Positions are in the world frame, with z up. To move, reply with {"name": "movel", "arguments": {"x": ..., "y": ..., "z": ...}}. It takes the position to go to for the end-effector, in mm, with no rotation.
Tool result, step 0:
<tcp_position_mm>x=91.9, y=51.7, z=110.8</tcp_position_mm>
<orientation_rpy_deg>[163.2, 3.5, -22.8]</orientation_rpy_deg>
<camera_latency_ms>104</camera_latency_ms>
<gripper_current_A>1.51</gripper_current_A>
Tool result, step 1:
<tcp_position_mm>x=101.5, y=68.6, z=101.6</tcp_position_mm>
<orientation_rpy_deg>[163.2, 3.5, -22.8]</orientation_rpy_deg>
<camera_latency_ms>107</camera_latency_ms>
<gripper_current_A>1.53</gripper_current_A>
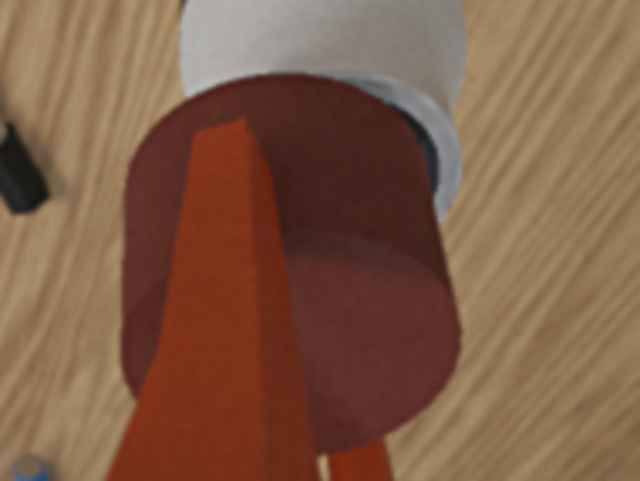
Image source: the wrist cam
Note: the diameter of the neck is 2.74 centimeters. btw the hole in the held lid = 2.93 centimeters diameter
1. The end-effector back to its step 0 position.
{"name": "movel", "arguments": {"x": 91.9, "y": 51.7, "z": 110.8}}
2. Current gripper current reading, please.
1.53 A
